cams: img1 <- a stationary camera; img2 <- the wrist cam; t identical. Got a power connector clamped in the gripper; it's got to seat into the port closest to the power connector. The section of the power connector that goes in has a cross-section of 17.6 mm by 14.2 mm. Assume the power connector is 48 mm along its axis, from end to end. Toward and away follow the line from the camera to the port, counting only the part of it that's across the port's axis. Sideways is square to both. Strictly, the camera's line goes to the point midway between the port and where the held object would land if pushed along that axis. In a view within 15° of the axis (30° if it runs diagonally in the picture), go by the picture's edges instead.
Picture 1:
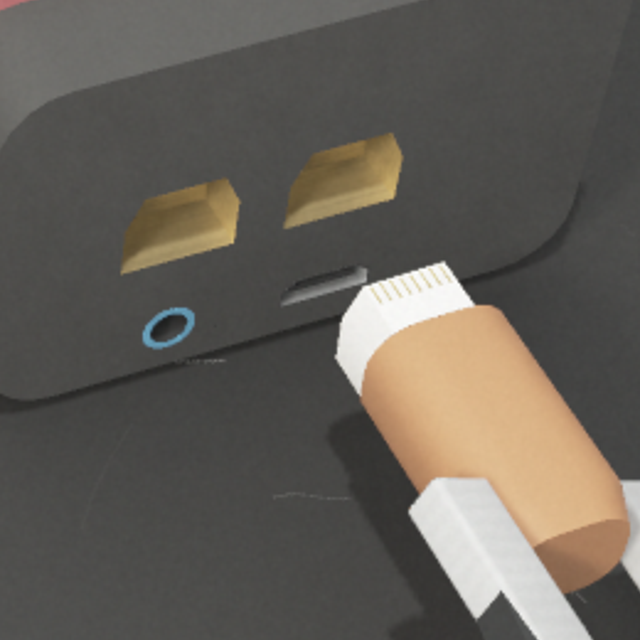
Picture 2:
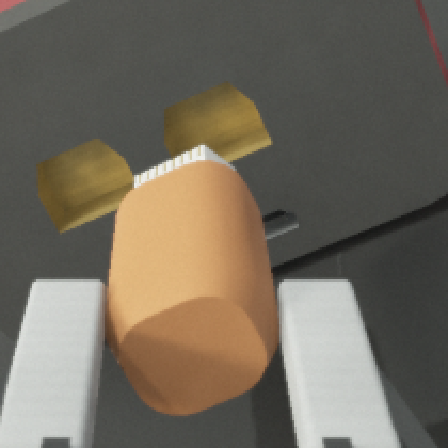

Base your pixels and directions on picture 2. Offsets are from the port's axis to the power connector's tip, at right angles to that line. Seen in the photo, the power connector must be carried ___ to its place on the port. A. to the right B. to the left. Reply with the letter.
A
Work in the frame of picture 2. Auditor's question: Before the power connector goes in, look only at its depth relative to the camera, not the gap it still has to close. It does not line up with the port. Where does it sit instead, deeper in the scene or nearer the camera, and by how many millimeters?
Deeper in the scene, 1.5 mm
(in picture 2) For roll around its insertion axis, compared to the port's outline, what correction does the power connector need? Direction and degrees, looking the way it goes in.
Clockwise 2.0°
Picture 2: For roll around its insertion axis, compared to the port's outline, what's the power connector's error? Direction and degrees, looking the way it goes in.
Counterclockwise 2.0°
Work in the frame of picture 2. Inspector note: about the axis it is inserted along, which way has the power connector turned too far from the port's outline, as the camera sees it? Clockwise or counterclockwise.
counterclockwise
